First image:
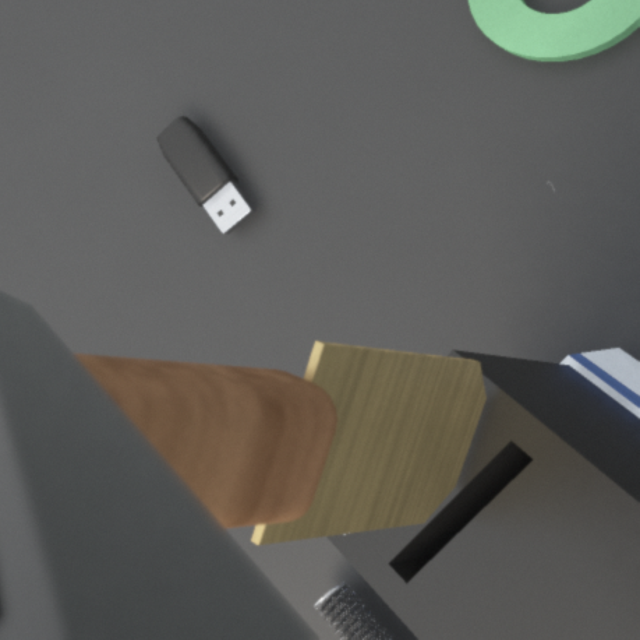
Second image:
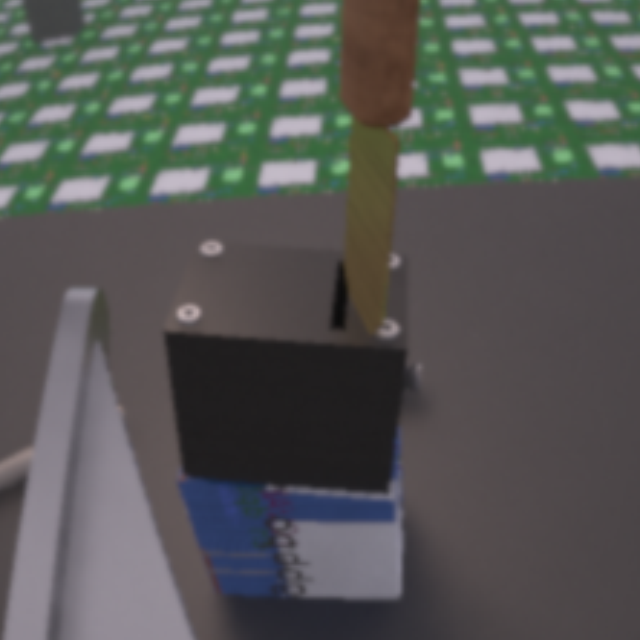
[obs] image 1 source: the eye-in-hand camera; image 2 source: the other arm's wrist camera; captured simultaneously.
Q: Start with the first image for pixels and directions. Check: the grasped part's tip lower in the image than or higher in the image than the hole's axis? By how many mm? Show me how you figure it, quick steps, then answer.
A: Tip at (469, 441), hole at (457, 514)
Gap along the axis ≈ 1.4 mm
Pushed straight in, it lands at (472, 441)
Its miss has a component of 72.0 px toward the top of the picture
Scale that way ≈ 6.49 px/mm
Offset = 72.0 / 6.49 = 11.1 mm
Answer: 11.1 mm higher
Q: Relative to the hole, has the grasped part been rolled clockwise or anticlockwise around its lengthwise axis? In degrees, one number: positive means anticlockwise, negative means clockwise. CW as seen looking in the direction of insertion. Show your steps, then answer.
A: Across its tip, its midline runs from (454, 485) to (484, 398)
Matched to the hole, that would run from (437, 474) to (501, 408)
So it's rolled about 22° anticlockwise
Answer: 22
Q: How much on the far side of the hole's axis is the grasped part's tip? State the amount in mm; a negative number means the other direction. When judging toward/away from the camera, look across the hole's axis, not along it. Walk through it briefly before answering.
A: The first image: tip at (469, 441), hole at (457, 514)
The second image: tip at (361, 316), hole at (341, 294)
Let g be the gap along the axis, d the offset away from the first image's camera, and s the offset downward in the first image
s ≈ -11.1 mm
In the first image it looks -4.7 mm out along the axis: 0.38 g + 0.92 d + 0.07 s = -4.7
In the second image it looks -5.4 mm out along the axis: 0.8 g + 0.46 d + 0.39 s = -5.4
Solving: g = 1.5 mm, d = -4.9 mm
Answer: -4.9
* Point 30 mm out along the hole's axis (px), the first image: (368, 525)
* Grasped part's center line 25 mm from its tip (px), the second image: (367, 232)
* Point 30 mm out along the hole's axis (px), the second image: (345, 194)
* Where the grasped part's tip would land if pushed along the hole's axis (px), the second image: (361, 321)
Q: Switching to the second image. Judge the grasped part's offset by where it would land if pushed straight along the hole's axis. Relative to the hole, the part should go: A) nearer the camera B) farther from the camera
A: B
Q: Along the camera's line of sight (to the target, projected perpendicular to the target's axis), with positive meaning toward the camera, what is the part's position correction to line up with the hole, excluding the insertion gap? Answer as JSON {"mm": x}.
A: {"mm": -10.8}
